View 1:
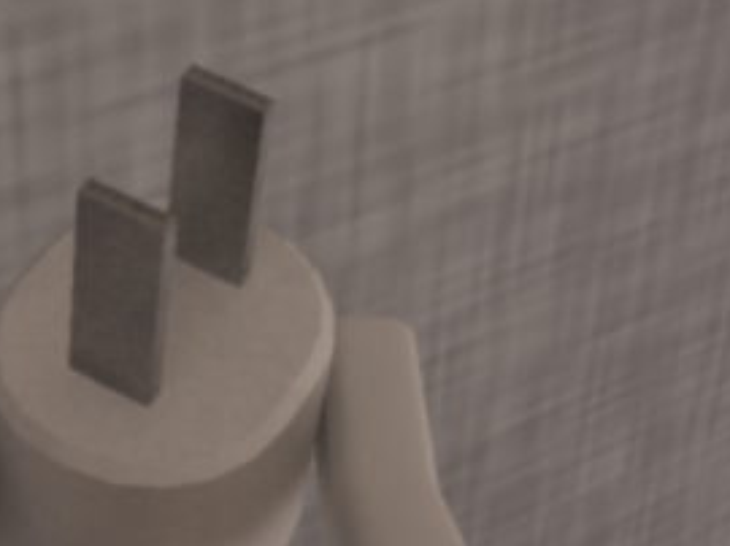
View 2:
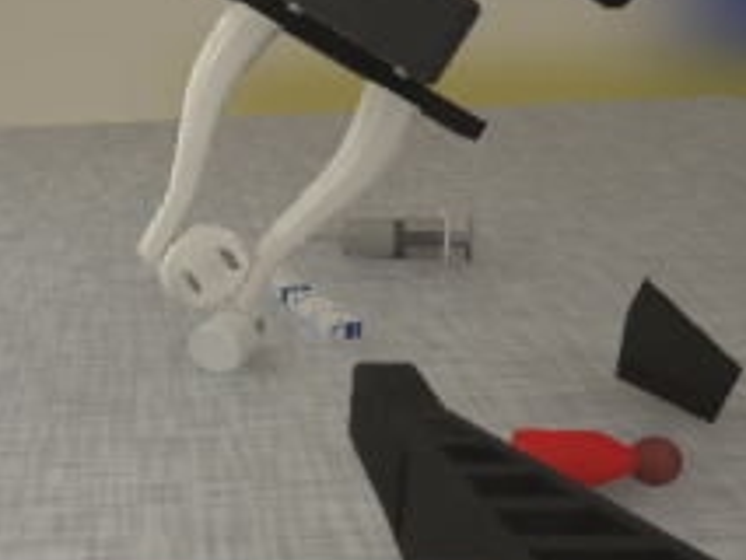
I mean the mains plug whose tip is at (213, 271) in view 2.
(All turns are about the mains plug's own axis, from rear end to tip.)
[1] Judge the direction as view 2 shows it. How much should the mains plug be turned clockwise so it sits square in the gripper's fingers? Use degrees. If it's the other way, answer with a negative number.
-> -30

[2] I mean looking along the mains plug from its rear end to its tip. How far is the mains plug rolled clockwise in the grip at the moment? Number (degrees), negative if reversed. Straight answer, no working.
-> -30

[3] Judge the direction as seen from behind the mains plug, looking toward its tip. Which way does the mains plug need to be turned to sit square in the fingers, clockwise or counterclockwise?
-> clockwise

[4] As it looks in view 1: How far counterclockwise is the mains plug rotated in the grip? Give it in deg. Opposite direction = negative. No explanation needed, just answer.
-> -30
